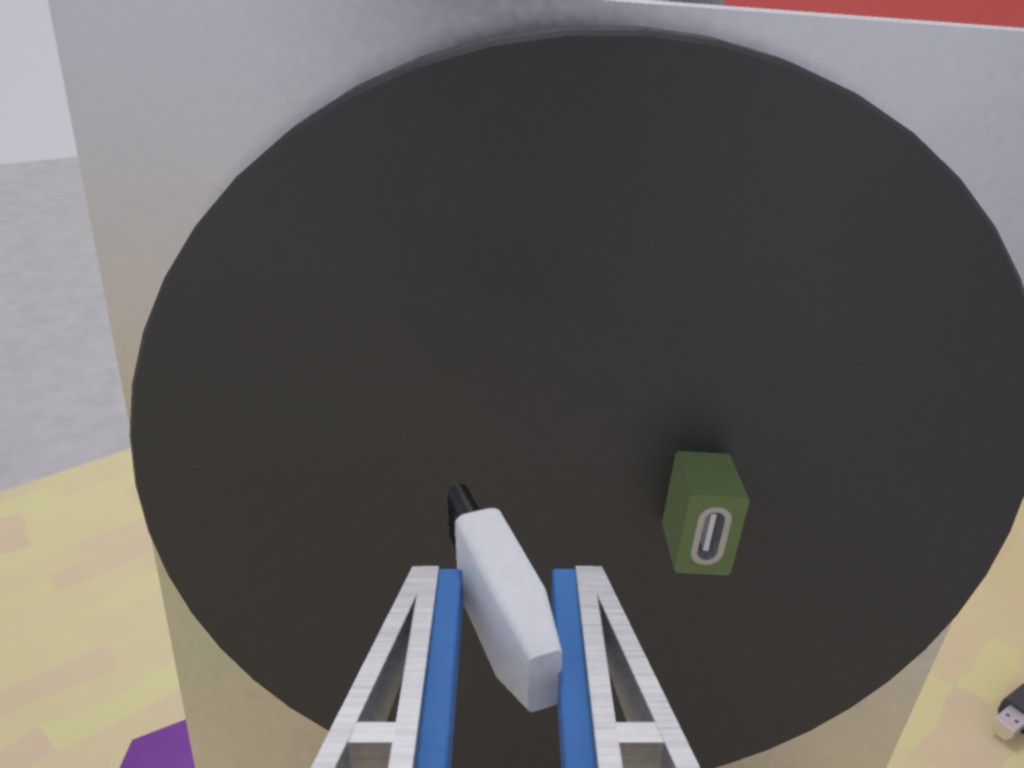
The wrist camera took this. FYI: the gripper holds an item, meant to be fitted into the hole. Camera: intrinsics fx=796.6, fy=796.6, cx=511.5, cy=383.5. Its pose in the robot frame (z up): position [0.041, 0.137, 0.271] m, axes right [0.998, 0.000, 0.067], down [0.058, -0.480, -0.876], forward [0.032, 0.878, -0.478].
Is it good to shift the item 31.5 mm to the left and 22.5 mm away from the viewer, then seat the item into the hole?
Not yet. That move goes the wrong way. Swing the item's rear end 20 degrees to the left and 4 degrees toward the viewer, pivoting on its tip. Turn it 4 degrees clockwise, as seen from its rear end. Move the item 31.5 mm to the right and 22.5 mm away from the viewer. Then push it straight in.
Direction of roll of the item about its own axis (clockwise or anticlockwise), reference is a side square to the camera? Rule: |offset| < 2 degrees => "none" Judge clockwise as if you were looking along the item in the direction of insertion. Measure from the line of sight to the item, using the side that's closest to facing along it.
Clockwise
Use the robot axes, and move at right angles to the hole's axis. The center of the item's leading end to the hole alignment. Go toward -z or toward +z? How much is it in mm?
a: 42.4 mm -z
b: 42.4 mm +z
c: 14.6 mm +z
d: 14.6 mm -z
d
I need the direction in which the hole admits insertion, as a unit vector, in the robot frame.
[0.00, 1.00, 0.00]
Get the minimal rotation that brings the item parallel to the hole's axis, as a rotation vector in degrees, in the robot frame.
[1, 0, -21]
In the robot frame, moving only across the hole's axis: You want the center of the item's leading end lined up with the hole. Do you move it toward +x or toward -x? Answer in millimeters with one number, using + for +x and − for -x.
35.9
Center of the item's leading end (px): [457, 511]
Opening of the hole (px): [710, 536]
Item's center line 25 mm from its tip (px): [541, 675]
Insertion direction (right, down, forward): [0.00, -0.48, 0.88]
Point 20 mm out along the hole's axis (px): [747, 642]
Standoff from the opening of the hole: 16.1 mm
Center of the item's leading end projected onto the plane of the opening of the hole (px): [465, 436]
